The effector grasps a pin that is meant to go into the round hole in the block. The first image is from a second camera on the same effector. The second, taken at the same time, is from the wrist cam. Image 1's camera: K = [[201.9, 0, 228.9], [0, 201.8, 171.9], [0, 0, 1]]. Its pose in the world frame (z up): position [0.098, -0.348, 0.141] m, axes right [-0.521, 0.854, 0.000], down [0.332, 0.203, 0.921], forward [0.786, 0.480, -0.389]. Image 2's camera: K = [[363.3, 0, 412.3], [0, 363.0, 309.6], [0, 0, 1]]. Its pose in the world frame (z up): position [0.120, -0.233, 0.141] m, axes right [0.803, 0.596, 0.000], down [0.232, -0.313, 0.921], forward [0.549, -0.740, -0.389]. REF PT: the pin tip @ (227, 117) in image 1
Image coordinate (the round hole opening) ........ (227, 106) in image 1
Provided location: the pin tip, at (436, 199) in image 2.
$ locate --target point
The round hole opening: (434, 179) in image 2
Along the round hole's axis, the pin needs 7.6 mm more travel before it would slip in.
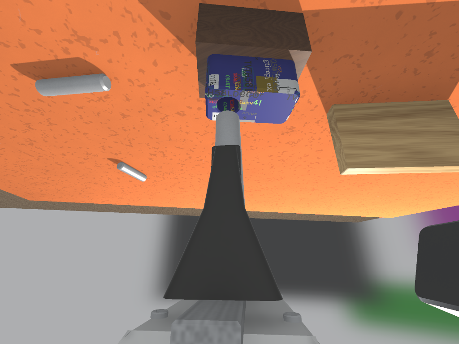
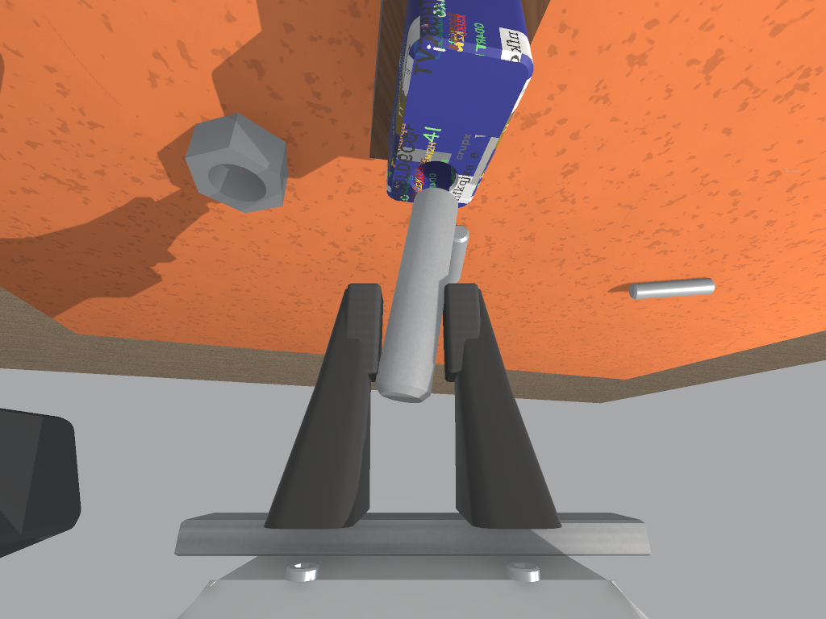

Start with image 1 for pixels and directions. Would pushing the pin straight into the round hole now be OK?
No. Swing the pin's tail end 10° to the far side, pivoting on its leading end. Shift the pin 1 mm to the near side. Then guide it straight in.
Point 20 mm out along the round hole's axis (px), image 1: (227, 135)
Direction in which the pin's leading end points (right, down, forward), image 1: [-0.02, -0.84, 0.54]
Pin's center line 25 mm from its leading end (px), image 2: (424, 270)
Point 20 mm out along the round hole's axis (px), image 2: (435, 233)
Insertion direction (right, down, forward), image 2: [0.00, -0.92, 0.39]
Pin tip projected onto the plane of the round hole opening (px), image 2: (436, 180)
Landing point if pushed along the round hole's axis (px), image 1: (227, 107)
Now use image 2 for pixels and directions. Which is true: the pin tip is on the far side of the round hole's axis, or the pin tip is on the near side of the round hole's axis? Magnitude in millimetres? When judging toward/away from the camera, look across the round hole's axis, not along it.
0 mm
